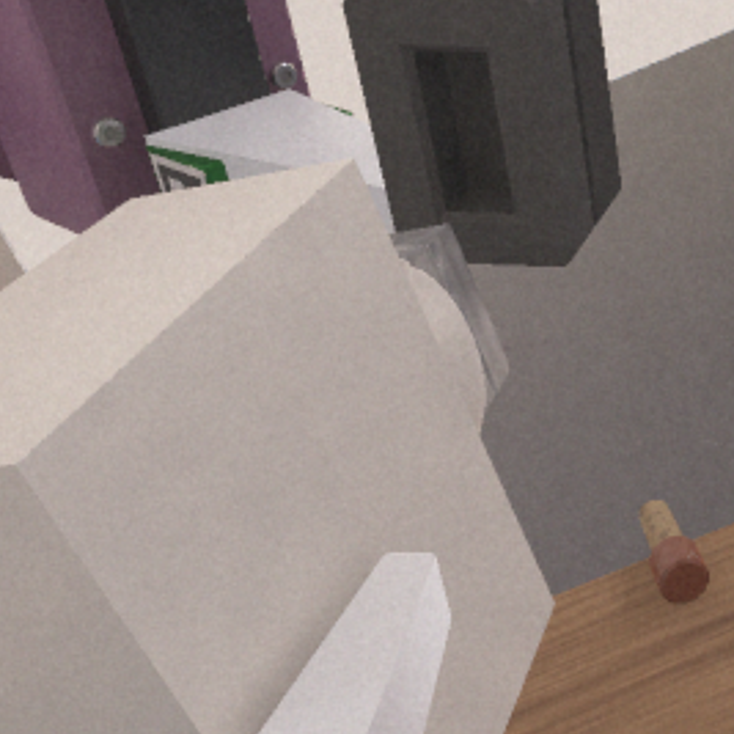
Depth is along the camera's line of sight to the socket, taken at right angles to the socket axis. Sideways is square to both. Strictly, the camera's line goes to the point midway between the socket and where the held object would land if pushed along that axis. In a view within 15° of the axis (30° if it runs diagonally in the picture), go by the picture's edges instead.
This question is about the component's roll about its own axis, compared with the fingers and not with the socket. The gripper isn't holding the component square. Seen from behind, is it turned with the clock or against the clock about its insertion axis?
It's turned against the clock.
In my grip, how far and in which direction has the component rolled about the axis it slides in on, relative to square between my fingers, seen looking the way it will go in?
11° counterclockwise
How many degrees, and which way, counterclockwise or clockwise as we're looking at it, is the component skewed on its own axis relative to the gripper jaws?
11 degrees counterclockwise
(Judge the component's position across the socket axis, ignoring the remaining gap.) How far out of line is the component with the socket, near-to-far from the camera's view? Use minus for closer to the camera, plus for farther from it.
+13 mm
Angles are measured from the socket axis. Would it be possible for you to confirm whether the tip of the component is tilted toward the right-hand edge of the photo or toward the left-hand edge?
It is tilted toward the left-hand edge.
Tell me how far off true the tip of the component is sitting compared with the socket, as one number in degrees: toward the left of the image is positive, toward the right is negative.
2°
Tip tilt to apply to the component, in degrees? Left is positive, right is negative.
-2°
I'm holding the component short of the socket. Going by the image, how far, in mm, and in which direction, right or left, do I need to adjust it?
12 mm, left
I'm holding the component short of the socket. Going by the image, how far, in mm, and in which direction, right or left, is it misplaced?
12 mm, right
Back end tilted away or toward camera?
toward
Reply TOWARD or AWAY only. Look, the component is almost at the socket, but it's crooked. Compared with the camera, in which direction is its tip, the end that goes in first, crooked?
AWAY
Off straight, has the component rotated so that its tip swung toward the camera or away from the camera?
Away from the camera
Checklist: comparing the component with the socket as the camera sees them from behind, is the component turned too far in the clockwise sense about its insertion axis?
No
